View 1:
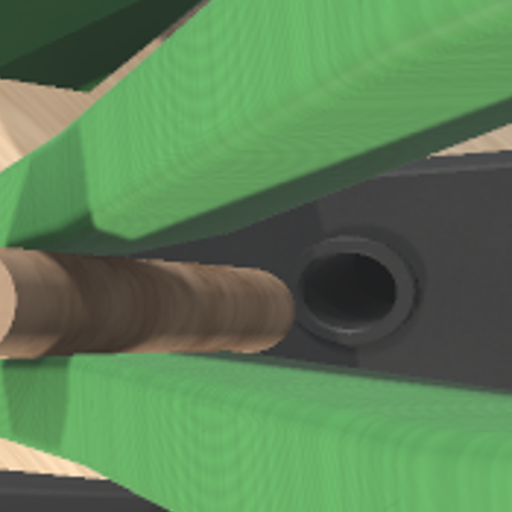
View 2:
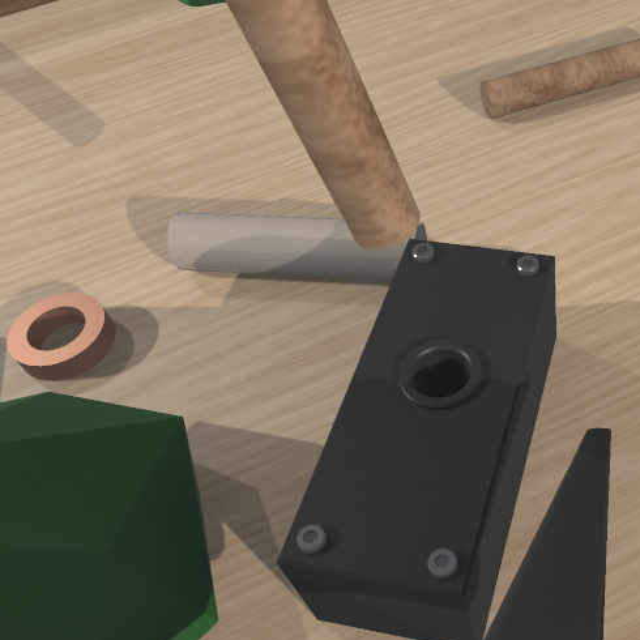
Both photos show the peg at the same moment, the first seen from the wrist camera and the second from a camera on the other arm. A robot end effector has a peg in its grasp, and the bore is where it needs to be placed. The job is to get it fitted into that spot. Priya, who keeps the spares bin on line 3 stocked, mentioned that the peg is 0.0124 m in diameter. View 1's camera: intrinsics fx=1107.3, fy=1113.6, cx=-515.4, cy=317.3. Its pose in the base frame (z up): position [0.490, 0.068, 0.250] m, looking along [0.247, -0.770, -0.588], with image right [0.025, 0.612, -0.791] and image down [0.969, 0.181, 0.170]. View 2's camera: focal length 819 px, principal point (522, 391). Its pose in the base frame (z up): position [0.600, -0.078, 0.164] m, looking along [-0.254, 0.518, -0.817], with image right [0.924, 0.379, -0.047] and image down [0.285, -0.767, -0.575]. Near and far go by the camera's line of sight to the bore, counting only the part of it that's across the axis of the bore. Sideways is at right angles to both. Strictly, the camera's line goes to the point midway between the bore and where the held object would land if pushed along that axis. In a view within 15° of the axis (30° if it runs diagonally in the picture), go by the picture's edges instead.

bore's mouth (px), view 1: (347, 291)
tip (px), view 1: (245, 310)
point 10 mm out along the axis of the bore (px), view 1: (327, 301)
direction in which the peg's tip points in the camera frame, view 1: [0.82, 0.01, 0.58]
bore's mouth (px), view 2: (440, 371)
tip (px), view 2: (386, 224)
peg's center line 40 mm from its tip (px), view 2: (282, 11)
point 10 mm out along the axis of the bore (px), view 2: (434, 342)
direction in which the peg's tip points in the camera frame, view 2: [0.23, 0.57, 0.79]
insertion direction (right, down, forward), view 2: [0.05, 0.58, 0.82]
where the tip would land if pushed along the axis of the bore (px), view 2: (422, 370)
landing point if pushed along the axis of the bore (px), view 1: (342, 268)
